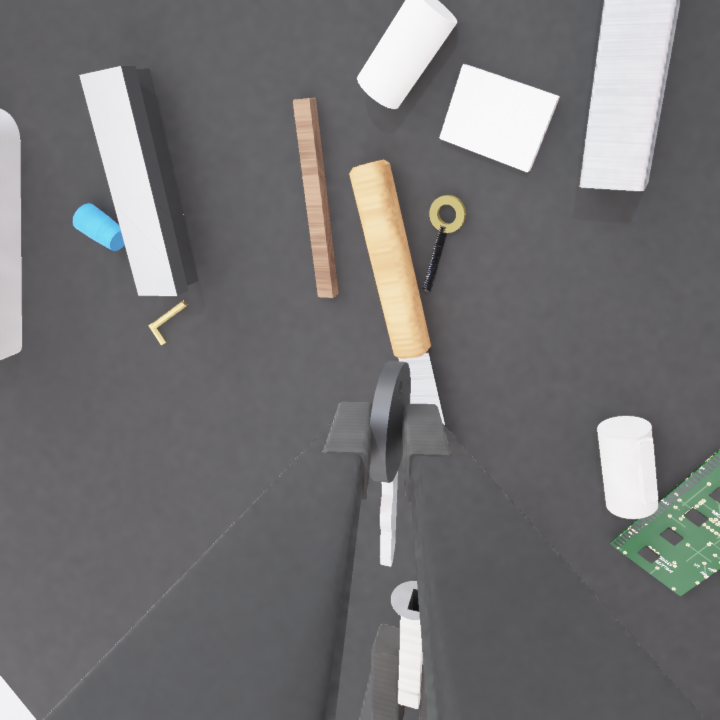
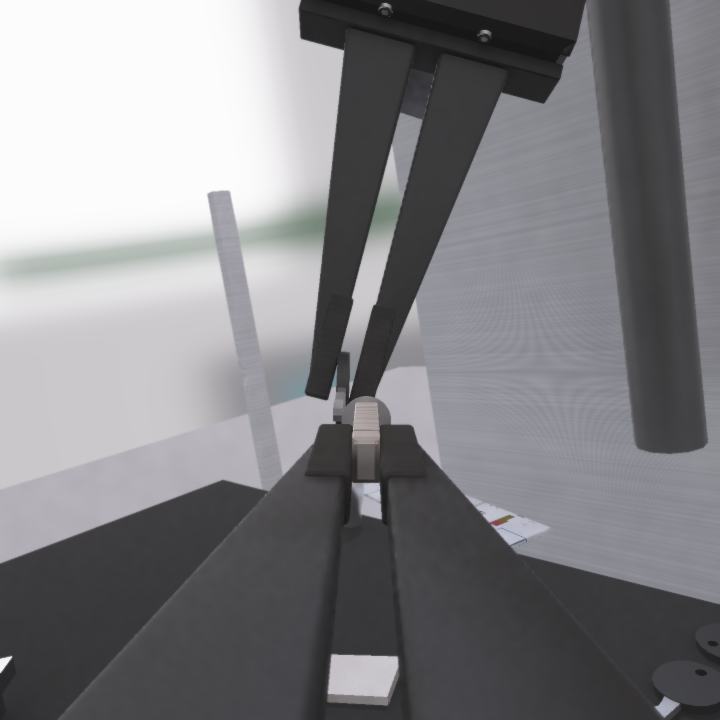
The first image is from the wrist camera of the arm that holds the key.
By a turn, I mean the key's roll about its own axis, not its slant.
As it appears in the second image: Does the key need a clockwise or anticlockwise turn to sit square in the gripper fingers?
clockwise

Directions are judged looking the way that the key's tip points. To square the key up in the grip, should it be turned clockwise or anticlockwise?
anticlockwise

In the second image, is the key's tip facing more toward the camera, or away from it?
toward

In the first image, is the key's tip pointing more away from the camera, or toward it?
away

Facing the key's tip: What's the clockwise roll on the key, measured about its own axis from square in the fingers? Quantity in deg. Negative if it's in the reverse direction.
-12

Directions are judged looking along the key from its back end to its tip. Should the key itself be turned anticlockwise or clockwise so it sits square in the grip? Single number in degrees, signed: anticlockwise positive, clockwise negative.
12
